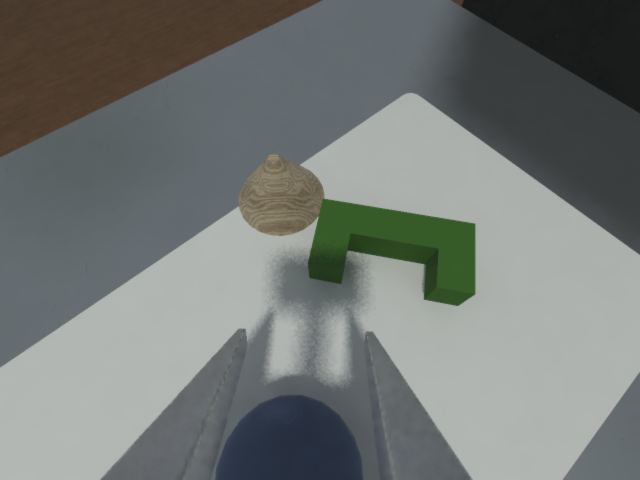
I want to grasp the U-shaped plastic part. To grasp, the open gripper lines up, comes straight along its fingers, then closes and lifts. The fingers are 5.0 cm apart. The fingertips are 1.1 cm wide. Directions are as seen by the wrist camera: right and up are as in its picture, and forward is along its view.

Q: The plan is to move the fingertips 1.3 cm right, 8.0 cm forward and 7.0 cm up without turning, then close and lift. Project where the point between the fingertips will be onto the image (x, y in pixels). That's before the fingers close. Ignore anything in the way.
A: (329, 197)

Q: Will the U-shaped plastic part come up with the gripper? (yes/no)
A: no

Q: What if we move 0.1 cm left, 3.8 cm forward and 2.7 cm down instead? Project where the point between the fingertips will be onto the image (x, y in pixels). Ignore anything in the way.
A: (307, 367)

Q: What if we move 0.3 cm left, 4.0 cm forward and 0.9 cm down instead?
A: (303, 333)
